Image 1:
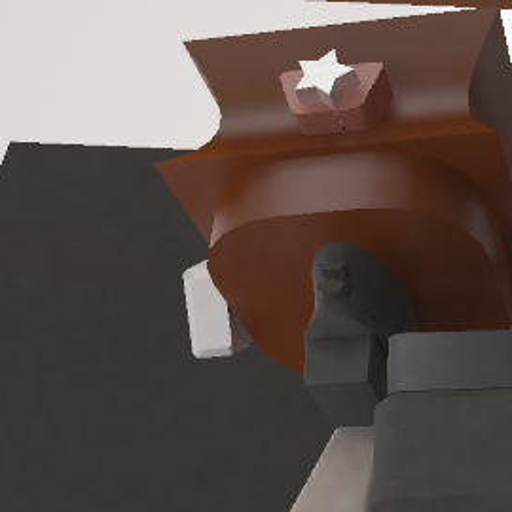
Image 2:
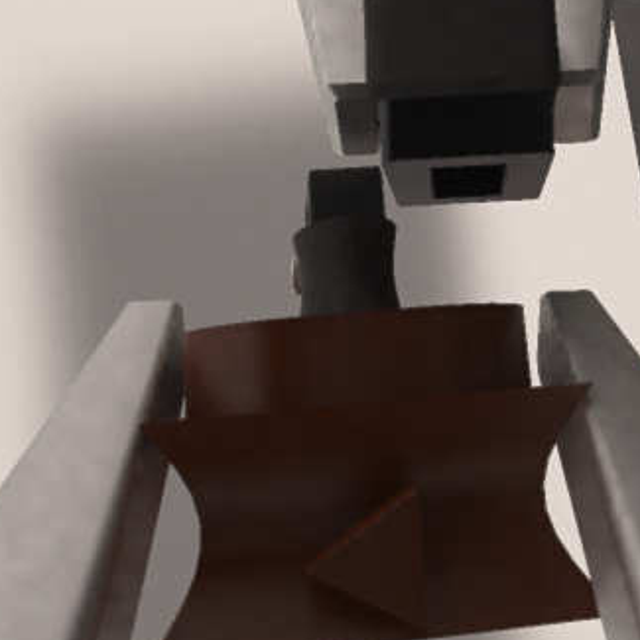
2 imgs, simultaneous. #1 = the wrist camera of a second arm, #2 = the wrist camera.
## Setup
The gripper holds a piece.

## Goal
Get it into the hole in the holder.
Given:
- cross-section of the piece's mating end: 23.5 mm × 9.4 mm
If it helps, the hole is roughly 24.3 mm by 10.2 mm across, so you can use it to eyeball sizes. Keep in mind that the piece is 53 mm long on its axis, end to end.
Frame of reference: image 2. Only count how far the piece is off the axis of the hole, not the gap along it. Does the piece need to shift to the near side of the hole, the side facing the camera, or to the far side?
far

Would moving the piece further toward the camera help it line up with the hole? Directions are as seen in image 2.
No

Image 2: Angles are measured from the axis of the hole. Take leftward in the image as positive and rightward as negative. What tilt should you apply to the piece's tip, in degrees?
-2°

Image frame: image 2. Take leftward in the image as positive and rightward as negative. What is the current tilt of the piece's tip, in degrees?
2°

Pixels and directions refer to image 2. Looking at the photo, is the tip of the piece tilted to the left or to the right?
To the left.

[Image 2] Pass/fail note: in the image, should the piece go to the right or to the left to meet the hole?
To the right

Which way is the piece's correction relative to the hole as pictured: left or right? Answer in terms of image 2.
Right

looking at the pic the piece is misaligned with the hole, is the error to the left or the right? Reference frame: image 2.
to the left
